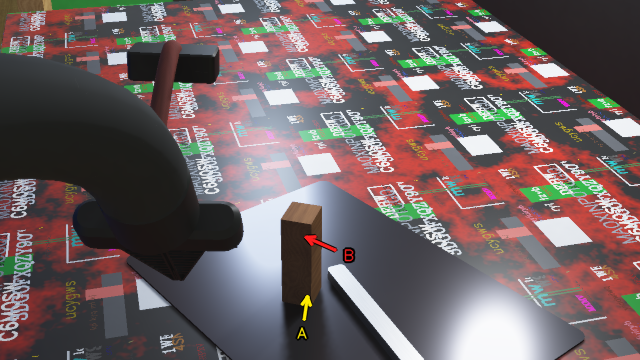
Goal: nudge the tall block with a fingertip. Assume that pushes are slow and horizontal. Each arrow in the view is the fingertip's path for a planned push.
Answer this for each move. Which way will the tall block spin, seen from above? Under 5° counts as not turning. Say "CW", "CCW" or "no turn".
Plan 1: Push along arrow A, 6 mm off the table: CCW
